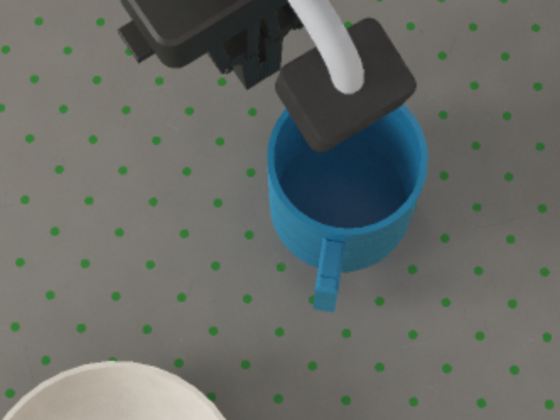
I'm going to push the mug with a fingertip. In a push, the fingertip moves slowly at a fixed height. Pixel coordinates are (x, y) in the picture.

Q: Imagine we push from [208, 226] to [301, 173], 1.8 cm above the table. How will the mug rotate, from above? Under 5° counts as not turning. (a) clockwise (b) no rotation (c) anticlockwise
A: a
